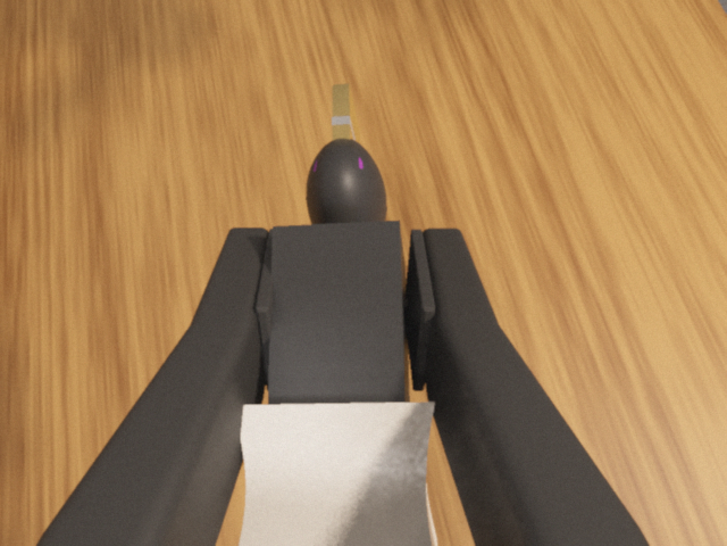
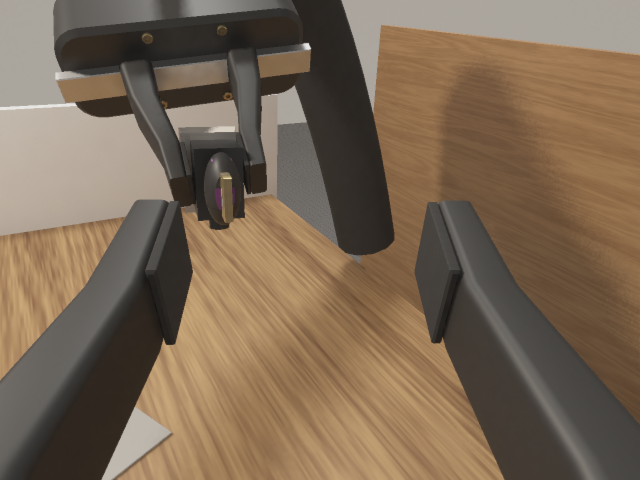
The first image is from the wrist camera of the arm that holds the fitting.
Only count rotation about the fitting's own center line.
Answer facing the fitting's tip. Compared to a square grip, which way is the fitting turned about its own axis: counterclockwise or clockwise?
Clockwise
